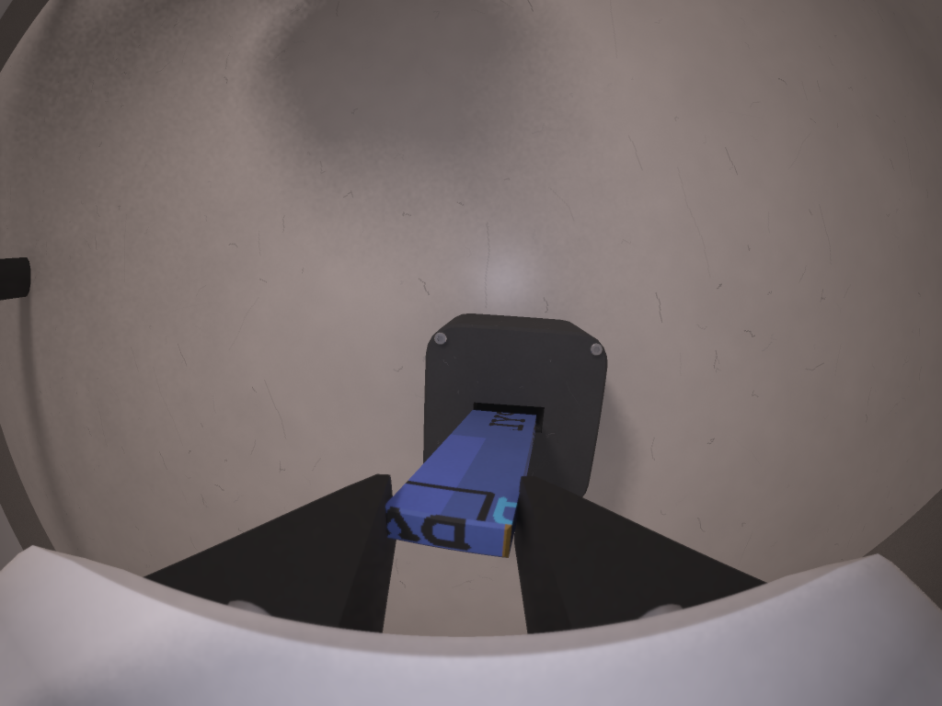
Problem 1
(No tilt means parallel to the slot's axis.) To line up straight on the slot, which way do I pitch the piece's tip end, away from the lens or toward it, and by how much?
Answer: Toward the lens, 5°
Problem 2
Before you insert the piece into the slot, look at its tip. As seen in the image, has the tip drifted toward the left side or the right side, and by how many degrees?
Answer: The right side, 7 degrees
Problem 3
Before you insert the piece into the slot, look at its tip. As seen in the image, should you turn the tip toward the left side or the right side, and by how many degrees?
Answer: The left side, 7 degrees
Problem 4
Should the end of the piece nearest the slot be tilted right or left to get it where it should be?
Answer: left
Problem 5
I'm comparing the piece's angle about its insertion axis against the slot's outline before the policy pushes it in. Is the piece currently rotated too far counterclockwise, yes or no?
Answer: Yes.
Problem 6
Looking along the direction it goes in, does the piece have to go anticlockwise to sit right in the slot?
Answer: No
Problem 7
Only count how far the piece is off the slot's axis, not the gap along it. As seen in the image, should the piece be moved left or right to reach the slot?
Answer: Right
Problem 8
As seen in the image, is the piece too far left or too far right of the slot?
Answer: Too far left
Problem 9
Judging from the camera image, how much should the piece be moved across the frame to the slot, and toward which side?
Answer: 1.5 mm toward the right
